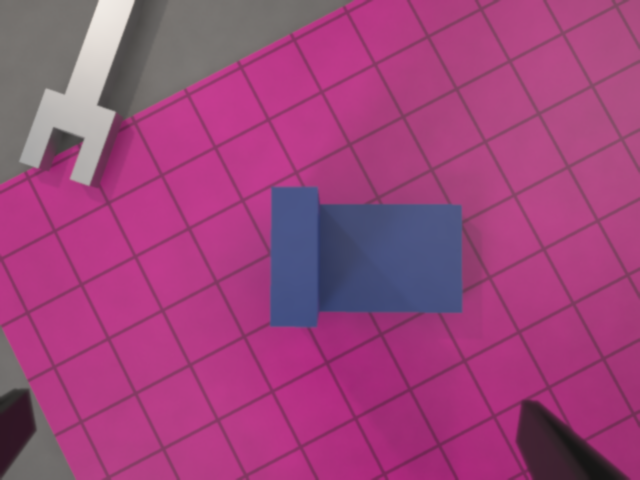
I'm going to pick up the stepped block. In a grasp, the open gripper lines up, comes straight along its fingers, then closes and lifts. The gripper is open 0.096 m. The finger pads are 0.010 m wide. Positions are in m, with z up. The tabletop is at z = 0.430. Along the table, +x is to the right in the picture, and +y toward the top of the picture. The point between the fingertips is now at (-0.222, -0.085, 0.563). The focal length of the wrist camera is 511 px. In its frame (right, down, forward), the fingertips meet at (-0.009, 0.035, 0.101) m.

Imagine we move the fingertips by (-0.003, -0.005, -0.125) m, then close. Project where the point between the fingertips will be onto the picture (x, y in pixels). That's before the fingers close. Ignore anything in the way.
(297, 342)

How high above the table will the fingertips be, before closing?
0.008 m

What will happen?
The fingers miss it, and close on air.

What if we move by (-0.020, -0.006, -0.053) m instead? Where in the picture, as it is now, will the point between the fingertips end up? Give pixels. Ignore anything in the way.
(225, 380)

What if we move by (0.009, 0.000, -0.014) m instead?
(322, 397)

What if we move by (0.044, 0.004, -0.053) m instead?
(438, 349)

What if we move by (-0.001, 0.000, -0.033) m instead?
(284, 377)

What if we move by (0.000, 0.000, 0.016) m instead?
(264, 444)

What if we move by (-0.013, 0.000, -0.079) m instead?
(259, 347)
